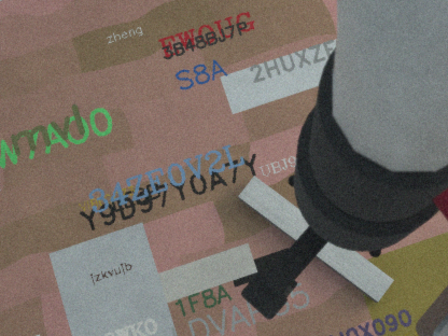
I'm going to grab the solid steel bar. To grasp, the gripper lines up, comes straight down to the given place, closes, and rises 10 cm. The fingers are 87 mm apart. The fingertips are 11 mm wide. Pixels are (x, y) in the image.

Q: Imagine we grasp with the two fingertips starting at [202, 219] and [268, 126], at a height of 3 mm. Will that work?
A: No.
